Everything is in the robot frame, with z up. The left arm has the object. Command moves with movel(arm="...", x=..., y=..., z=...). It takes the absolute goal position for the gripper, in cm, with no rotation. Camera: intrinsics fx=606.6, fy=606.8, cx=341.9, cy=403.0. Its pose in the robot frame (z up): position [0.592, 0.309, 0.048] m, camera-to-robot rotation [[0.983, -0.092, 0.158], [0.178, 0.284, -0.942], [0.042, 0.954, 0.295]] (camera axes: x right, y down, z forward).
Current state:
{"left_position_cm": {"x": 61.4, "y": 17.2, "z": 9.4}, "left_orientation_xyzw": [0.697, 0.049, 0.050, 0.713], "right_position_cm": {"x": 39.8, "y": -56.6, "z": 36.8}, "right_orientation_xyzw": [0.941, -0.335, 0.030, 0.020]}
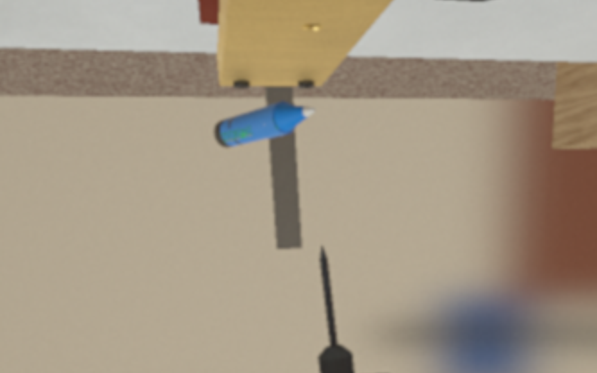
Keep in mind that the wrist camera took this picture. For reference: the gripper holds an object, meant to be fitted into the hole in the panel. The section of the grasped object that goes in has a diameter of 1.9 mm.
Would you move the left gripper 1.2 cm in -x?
movel(arm="left", x=60.2, y=17.2, z=9.4)
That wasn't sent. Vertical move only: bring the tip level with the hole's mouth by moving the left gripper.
movel(arm="left", x=61.4, y=17.2, z=5.3)
